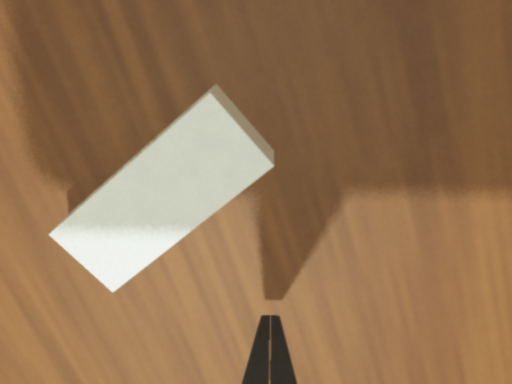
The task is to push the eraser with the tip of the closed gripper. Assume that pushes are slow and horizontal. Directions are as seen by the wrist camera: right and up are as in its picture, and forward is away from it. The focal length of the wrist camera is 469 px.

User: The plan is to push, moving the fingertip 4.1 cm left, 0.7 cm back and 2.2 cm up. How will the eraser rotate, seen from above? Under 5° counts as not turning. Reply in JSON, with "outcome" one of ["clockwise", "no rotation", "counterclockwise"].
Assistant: {"outcome": "clockwise"}
